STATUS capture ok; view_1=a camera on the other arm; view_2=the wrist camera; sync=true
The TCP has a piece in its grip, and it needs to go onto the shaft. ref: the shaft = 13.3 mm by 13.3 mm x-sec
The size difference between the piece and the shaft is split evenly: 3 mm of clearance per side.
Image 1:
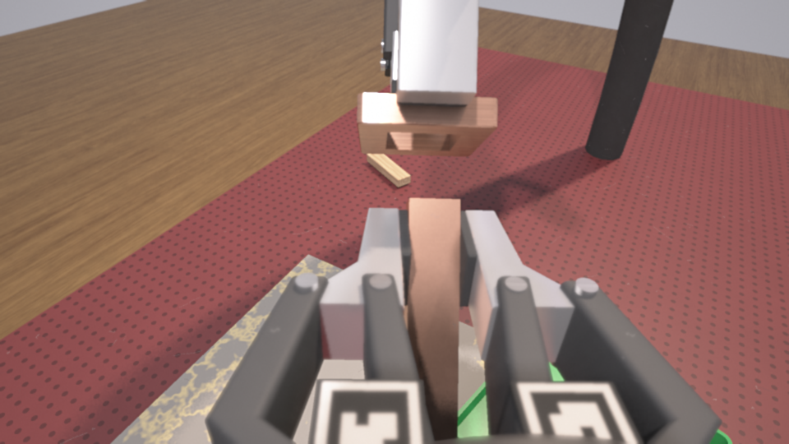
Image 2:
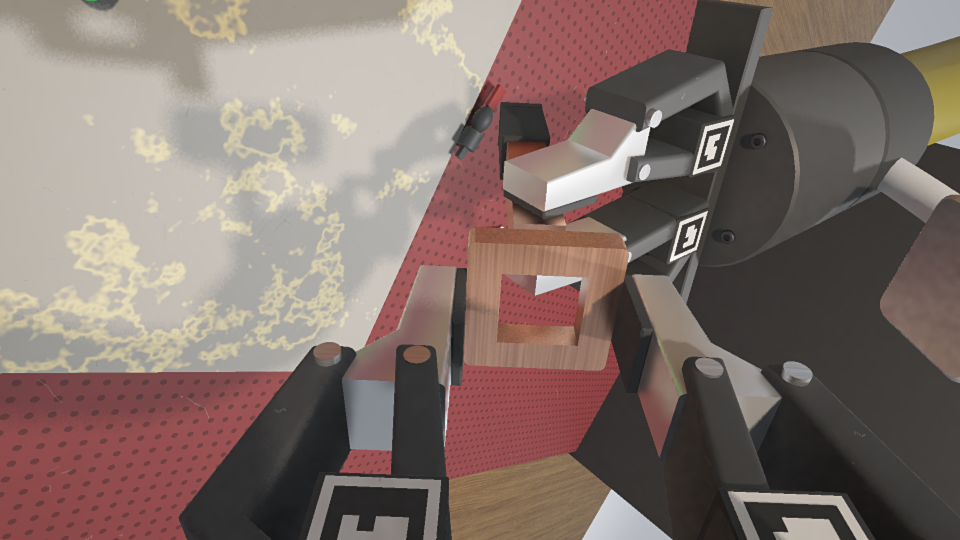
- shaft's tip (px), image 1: (431, 201)
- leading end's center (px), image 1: (421, 142)
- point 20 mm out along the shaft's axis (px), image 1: (432, 130)
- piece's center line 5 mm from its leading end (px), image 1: (421, 124)
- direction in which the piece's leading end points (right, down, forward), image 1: [-0.02, 1.00, -0.07]
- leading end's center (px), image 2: (538, 293)
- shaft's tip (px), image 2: (537, 247)
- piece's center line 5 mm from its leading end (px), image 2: (540, 305)
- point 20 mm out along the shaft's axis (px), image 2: (543, 290)
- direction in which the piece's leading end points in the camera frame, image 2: [0.02, -0.53, 0.85]
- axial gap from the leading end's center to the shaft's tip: 16.5 mm
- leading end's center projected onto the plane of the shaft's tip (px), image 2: (534, 257)
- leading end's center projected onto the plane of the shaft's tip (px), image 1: (419, 201)

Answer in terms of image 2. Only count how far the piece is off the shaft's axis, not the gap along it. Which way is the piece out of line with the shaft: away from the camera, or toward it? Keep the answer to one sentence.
It is out of line away from the camera.

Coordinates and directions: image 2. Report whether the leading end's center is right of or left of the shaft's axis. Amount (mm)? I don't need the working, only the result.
1.2 mm left

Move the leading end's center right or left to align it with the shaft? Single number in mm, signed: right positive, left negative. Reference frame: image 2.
1.2

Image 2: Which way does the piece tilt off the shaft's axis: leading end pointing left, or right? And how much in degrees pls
0°
